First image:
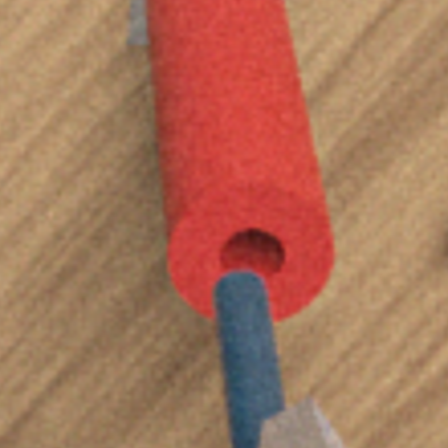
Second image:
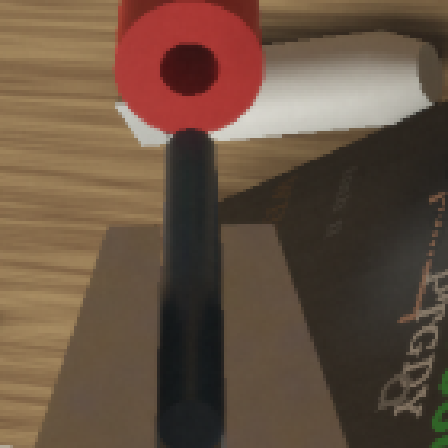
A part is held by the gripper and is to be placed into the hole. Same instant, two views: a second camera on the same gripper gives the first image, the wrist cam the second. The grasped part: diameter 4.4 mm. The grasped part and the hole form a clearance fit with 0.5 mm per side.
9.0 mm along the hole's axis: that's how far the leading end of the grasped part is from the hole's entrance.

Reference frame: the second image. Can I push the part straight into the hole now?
No. Shift the part 3 mm nearer to the camera. Then push it straight in.
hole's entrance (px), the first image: [252, 256]
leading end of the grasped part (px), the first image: [239, 294]
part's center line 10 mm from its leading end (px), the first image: [250, 368]
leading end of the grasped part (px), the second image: [190, 150]
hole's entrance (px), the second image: [189, 69]
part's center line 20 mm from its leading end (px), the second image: [190, 290]
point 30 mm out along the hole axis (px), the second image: [189, 264]
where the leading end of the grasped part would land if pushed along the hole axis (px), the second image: [190, 98]
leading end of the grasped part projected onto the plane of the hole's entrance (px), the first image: [231, 232]
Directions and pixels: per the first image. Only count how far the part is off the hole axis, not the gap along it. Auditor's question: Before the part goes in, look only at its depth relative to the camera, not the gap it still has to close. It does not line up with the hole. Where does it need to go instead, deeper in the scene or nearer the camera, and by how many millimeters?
Deeper in the scene, 3 mm
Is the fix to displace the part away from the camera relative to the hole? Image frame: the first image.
Yes
